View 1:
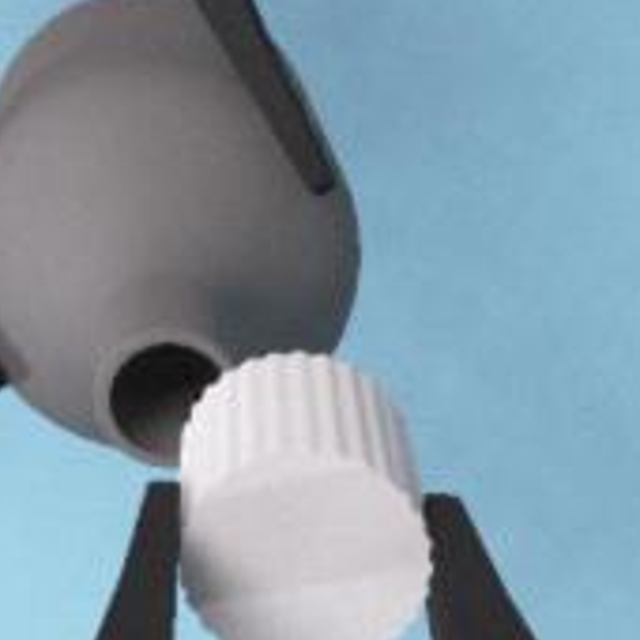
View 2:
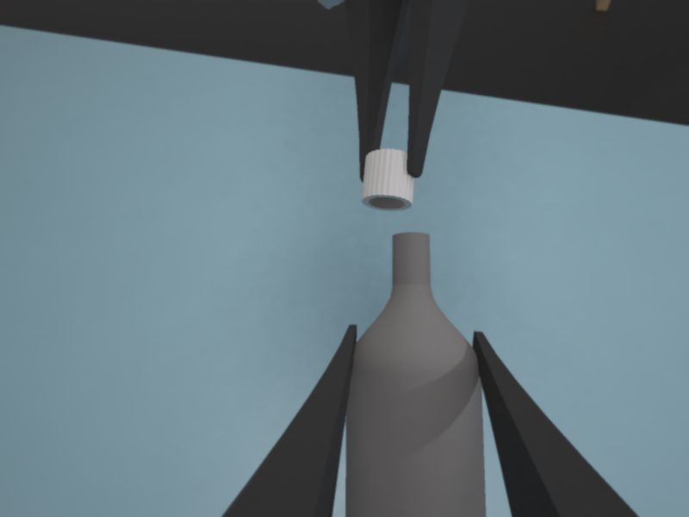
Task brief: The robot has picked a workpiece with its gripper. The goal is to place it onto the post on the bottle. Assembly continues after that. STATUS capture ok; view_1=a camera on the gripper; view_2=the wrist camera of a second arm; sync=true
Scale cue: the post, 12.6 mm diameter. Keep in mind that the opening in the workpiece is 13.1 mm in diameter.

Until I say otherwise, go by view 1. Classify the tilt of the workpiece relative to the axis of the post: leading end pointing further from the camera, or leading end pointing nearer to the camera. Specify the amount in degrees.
nearer, 5°
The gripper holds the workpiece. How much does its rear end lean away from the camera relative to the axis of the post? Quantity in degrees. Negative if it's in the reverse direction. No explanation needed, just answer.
5
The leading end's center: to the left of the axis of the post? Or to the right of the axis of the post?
right
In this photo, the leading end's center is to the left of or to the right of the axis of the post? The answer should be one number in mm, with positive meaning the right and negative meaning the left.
9.4
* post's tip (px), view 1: (169, 400)
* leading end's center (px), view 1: (295, 456)
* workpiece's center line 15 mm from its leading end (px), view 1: (303, 552)
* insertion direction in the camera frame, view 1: [0.05, -0.23, 0.97]
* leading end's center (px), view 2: (386, 203)
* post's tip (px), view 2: (410, 235)
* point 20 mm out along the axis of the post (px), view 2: (410, 178)
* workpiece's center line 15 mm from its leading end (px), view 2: (390, 163)
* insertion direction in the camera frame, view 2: [-0.01, 0.99, -0.15]
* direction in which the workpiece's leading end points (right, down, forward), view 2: [-0.10, 0.98, -0.19]
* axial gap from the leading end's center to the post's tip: 12.7 mm
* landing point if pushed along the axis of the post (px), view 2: (386, 238)
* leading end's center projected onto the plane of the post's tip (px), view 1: (282, 400)
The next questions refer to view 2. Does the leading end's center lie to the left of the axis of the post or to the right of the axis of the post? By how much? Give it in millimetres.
left, 8.2 mm
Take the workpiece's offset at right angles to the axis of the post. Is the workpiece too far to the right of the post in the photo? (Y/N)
N
